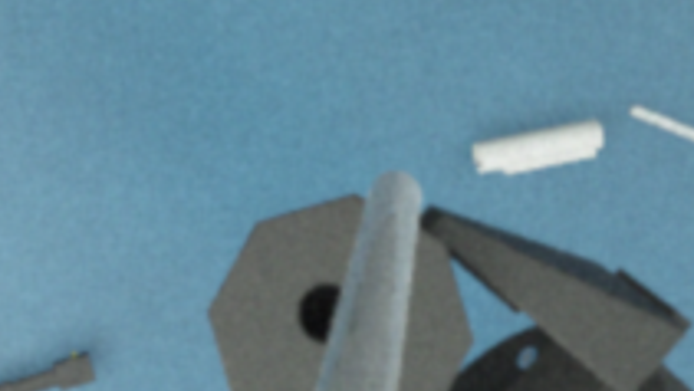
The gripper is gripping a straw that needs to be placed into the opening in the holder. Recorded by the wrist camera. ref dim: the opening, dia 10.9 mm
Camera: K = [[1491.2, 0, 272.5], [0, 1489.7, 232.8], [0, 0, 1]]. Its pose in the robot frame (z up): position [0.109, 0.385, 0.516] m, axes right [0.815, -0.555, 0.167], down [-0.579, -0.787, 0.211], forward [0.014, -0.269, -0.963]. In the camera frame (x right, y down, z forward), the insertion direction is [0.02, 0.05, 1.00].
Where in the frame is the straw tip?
(394, 195)
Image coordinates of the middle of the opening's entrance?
(327, 313)
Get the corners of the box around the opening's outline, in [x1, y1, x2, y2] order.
[296, 282, 359, 344]
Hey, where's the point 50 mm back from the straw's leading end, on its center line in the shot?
(378, 279)
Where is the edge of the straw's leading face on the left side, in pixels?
(368, 195)
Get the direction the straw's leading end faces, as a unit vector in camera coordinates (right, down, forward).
[0.12, -0.26, 0.96]
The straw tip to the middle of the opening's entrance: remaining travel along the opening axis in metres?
Can't tell exactly from nearly end-on: probably 0.0000 to 0.0090 m. A side view would settle it.
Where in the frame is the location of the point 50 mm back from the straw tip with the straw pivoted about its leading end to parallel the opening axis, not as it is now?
(417, 169)
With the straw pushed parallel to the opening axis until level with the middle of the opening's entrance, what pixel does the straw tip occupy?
(394, 196)
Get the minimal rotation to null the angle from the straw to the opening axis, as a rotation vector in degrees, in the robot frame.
[-11, 15, -5]
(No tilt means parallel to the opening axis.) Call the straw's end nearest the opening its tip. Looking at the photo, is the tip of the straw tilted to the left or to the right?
To the right.
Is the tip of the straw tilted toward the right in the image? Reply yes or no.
yes
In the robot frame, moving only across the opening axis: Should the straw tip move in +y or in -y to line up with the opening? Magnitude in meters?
-y, 0.0094 m
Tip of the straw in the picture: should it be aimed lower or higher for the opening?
lower
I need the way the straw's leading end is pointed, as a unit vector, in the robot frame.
[0.27, -0.12, -0.96]
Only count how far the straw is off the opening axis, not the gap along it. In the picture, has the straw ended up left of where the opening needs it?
No
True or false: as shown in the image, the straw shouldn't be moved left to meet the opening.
False
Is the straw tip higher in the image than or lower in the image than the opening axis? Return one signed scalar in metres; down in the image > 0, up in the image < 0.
-0.0205
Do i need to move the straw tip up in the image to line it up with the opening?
No
